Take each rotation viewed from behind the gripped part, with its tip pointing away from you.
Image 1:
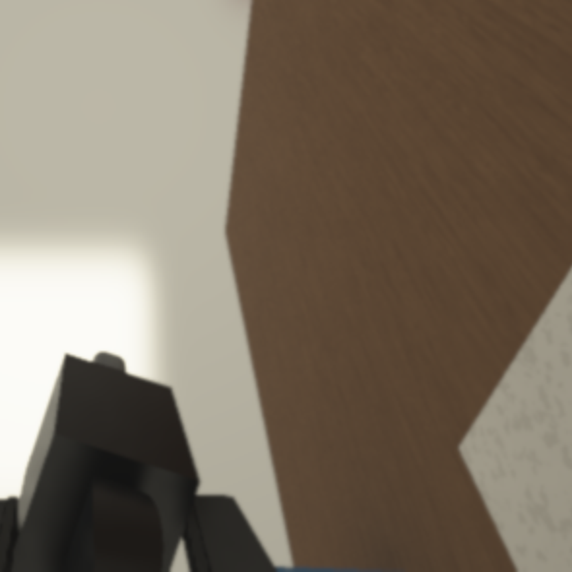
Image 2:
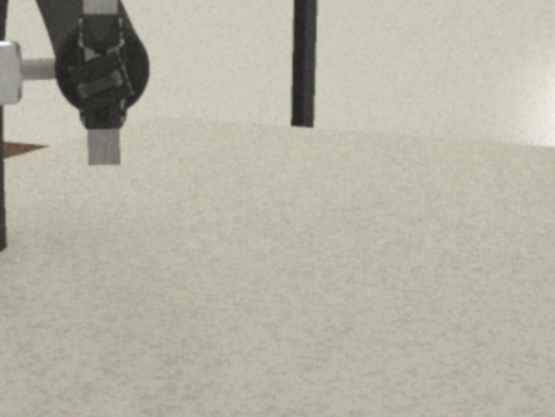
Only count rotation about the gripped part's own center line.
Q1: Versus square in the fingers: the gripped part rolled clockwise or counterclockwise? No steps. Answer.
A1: Clockwise

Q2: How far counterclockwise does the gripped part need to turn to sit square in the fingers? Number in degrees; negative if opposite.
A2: 19.3
